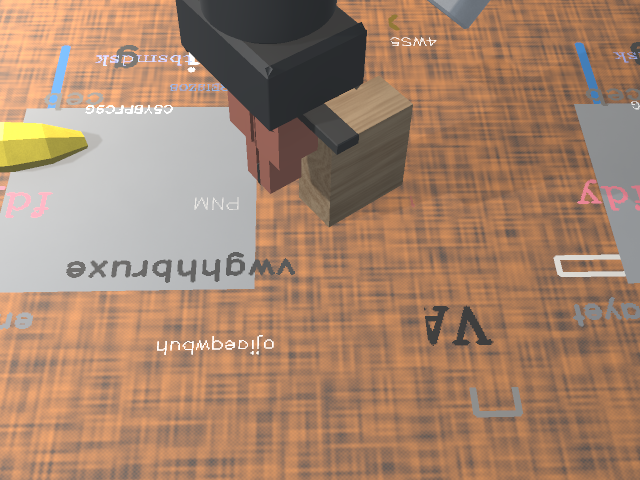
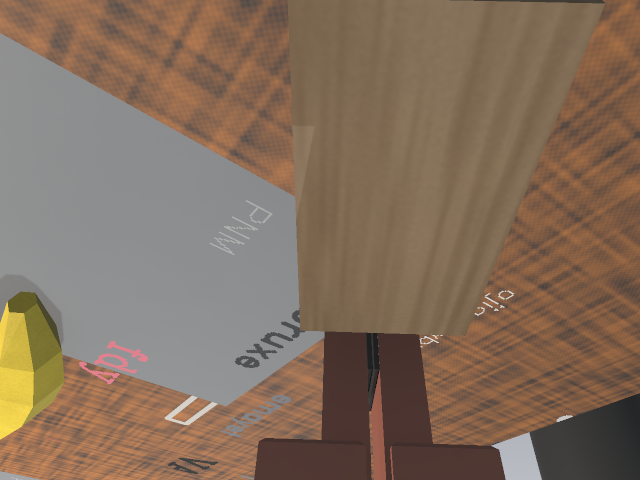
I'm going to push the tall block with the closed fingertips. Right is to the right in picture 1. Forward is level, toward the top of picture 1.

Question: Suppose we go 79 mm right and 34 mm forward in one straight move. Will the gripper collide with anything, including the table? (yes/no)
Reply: yes
